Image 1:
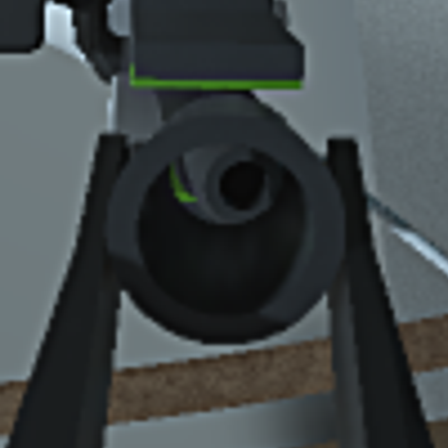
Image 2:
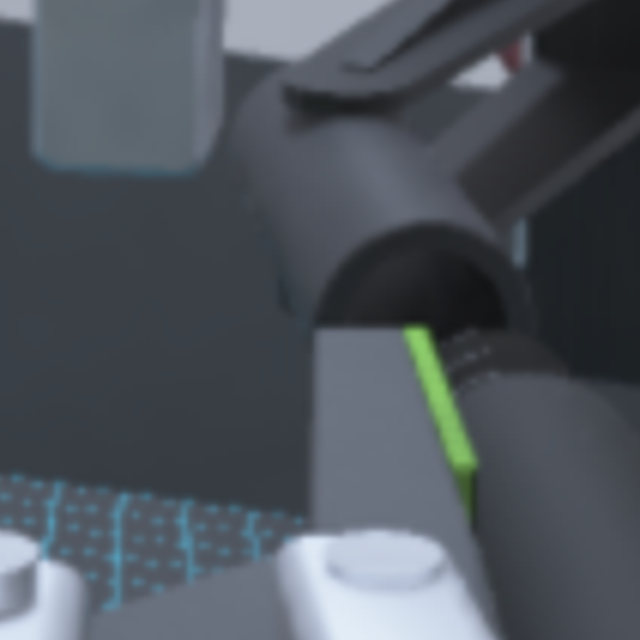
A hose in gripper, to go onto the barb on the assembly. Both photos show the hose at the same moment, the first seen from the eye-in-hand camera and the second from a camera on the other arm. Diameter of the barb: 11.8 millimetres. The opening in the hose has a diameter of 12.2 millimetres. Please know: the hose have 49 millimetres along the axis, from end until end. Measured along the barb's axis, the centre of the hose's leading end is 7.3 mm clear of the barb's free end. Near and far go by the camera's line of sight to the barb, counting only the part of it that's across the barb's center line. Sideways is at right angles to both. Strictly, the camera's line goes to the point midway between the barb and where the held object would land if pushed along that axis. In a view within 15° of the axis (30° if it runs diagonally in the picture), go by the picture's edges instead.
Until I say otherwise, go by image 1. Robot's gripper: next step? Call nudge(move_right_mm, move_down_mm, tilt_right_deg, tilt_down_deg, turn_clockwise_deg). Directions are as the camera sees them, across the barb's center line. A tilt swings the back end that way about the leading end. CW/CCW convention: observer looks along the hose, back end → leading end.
nudge(2.6, 3.6, 5, 6, 0)
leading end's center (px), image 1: (227, 168)
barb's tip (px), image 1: (244, 186)
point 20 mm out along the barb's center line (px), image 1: (265, 228)
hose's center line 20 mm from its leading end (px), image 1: (226, 187)
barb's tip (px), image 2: (485, 395)
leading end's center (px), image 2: (425, 329)
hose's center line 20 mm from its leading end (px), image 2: (374, 242)
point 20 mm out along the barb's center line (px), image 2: (453, 320)
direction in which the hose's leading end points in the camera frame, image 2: [0.11, 0.22, -0.97]
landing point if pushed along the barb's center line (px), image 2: (435, 357)
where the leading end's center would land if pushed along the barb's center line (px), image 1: (221, 156)
